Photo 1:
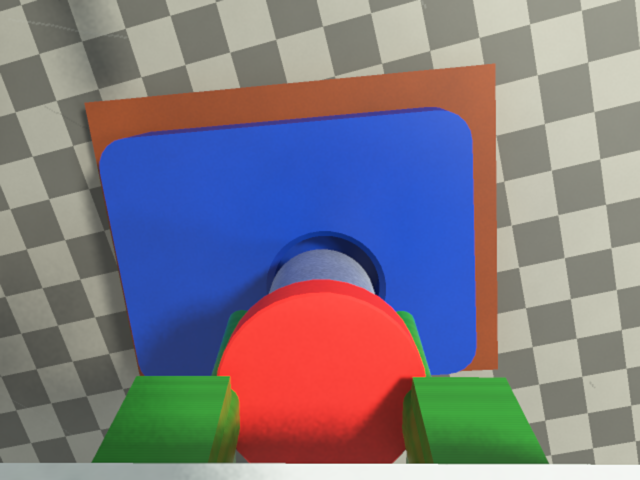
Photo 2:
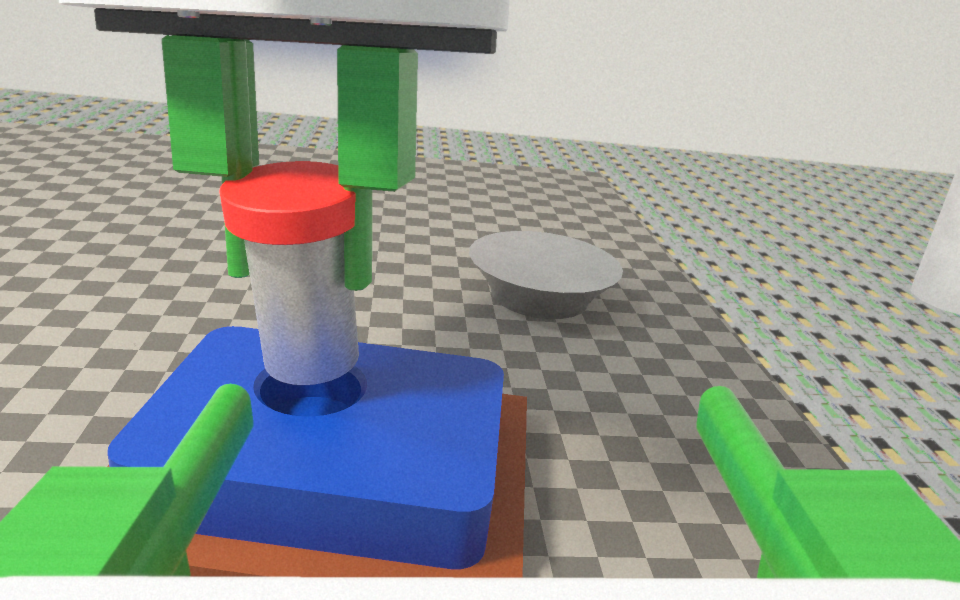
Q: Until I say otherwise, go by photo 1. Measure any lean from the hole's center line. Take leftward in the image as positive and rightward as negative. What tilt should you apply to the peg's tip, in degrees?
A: -3°

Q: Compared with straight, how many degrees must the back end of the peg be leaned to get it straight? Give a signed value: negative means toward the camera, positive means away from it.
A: +6°

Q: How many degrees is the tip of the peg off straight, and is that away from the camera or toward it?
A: 6°, away from the camera
